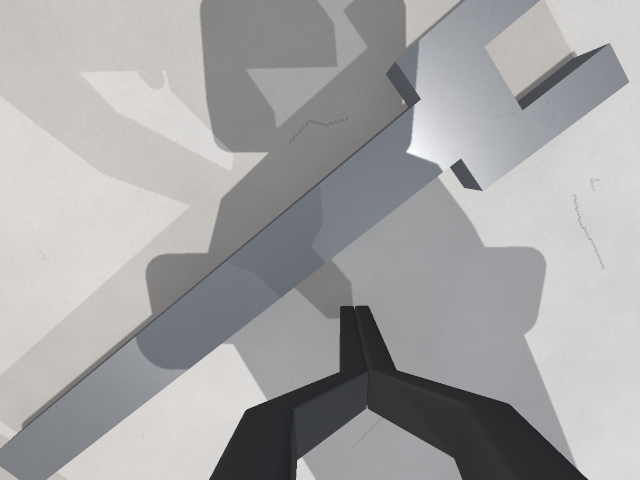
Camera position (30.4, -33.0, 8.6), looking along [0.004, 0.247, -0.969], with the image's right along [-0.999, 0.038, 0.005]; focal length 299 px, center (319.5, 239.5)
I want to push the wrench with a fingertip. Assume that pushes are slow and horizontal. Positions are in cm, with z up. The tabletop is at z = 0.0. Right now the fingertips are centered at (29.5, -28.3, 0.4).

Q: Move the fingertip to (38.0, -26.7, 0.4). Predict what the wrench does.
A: It slides, and turns clockwise by about 10° (seen from above).

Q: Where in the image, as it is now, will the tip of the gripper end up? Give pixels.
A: (88, 377)

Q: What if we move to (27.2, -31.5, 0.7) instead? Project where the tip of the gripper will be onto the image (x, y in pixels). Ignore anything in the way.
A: (439, 217)

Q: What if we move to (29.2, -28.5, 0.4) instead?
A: (363, 316)
